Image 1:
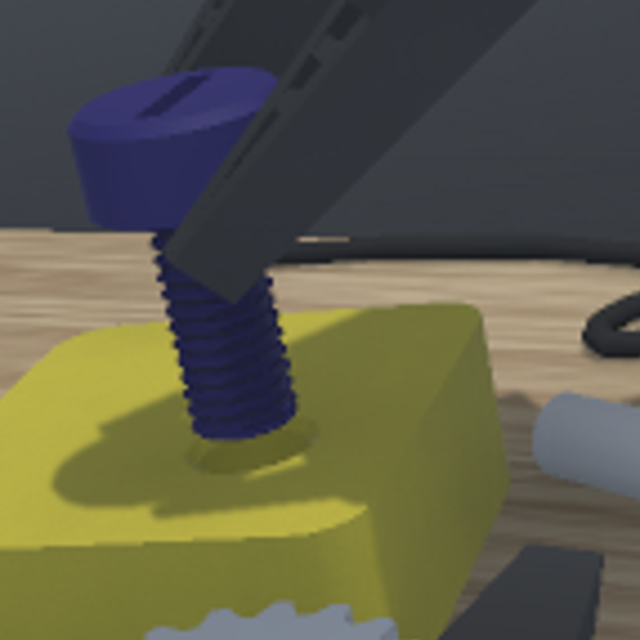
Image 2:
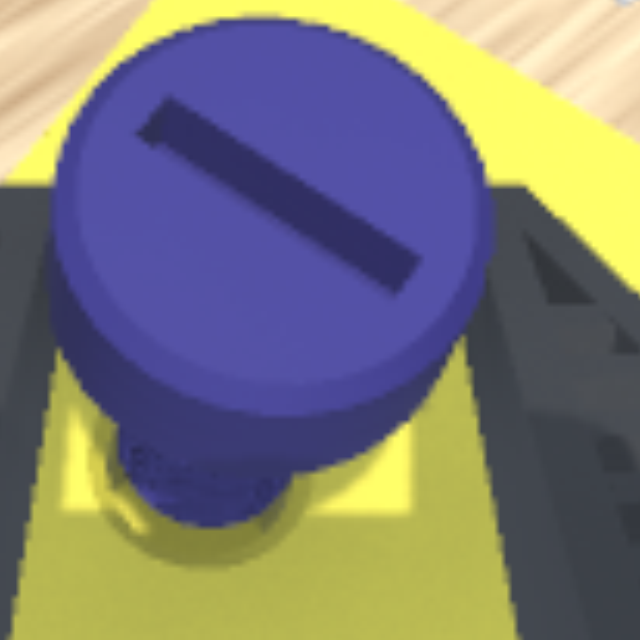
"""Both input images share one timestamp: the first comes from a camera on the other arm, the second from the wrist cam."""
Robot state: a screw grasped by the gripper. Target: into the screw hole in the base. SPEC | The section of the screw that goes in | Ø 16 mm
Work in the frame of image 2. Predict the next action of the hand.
It's lined up and straight, so slide it straight in.

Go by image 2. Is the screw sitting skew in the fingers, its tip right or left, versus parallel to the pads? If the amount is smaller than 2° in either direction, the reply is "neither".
left
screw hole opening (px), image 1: [252, 443]
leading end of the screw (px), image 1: [246, 420]
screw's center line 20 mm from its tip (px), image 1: [218, 292]
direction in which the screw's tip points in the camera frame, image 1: [0.15, 0.92, 0.35]
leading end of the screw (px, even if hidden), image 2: [207, 446]
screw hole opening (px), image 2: [201, 461]
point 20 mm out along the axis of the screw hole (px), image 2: [225, 378]
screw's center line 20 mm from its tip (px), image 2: [232, 359]
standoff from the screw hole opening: 3.7 mm
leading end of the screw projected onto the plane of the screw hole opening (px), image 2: [203, 460]
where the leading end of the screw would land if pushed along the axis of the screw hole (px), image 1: [251, 443]
